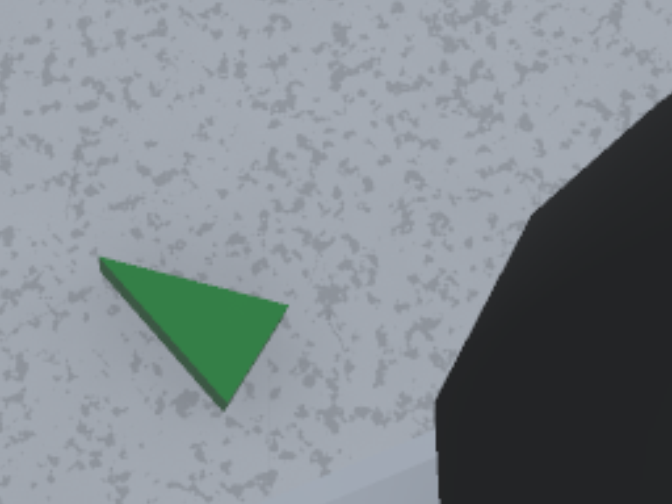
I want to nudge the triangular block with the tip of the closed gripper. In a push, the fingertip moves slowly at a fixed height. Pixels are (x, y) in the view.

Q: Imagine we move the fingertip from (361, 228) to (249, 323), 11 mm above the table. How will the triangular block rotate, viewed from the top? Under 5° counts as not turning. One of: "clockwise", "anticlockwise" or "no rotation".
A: clockwise
